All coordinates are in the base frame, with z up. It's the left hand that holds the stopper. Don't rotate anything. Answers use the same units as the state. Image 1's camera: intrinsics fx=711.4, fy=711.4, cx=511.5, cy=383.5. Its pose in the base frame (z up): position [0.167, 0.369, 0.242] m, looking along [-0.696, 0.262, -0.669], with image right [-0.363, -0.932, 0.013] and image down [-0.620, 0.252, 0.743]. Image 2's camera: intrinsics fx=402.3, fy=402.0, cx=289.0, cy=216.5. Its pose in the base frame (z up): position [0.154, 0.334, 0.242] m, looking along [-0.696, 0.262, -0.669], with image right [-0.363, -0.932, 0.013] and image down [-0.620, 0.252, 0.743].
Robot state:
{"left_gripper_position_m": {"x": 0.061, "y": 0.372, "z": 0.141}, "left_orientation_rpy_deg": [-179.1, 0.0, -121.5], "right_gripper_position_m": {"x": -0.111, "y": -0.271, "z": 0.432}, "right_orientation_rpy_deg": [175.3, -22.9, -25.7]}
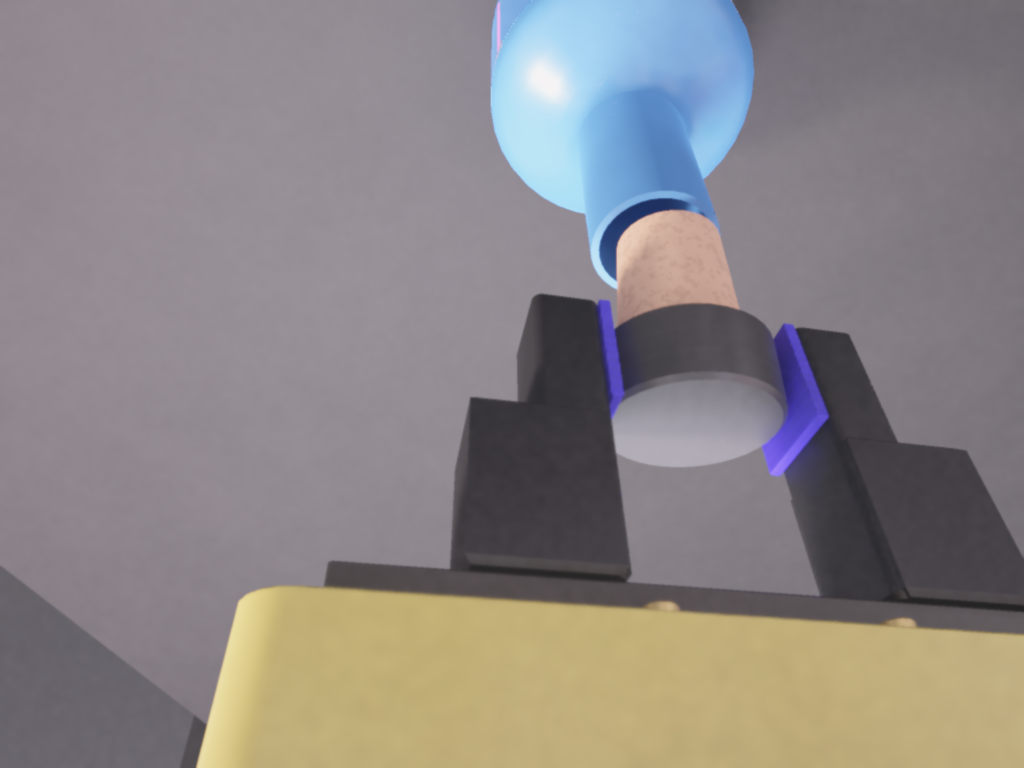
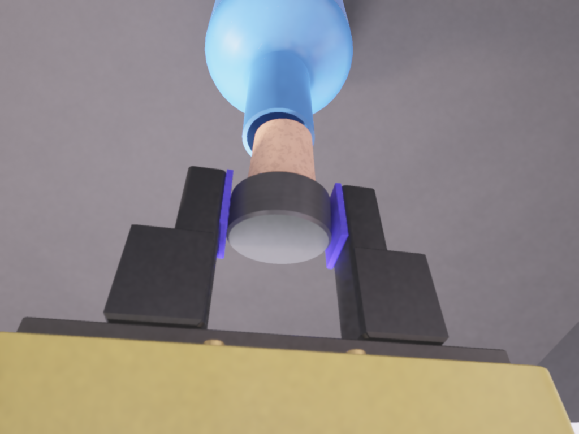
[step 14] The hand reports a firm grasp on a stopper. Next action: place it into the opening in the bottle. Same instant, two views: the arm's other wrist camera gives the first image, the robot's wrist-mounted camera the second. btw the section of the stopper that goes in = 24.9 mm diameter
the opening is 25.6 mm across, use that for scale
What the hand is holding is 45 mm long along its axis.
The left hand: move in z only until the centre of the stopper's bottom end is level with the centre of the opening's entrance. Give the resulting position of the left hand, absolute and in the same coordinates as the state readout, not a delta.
{"x": 0.061, "y": 0.372, "z": 0.137}
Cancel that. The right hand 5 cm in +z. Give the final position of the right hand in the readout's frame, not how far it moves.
{"x": -0.111, "y": -0.271, "z": 0.482}
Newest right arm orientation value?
[175.3, -22.9, -25.7]
